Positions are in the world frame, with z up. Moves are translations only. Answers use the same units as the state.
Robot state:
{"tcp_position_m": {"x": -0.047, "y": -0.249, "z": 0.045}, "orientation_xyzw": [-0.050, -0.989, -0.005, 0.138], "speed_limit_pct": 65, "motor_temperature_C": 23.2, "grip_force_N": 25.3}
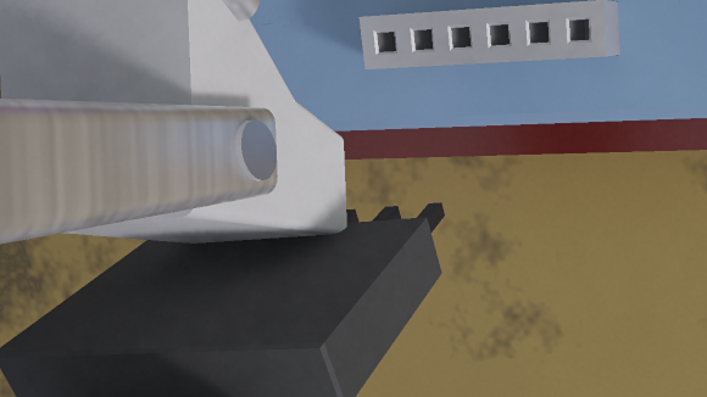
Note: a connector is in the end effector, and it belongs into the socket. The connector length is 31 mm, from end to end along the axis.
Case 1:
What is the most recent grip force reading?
25.3 N
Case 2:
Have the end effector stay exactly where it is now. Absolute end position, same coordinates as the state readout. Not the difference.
{"x": -0.047, "y": -0.249, "z": 0.045}
